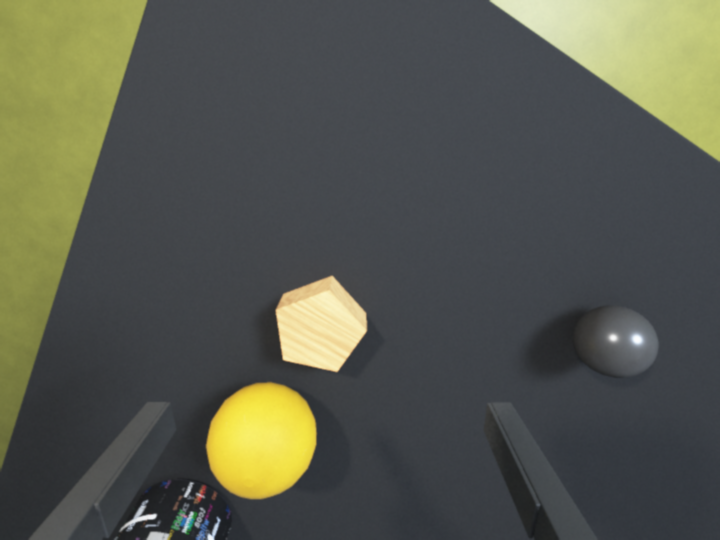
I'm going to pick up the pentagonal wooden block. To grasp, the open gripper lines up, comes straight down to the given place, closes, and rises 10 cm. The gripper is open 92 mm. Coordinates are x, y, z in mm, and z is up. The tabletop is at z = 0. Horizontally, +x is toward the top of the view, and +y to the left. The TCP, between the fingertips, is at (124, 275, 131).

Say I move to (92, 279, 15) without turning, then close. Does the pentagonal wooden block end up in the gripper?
Yes
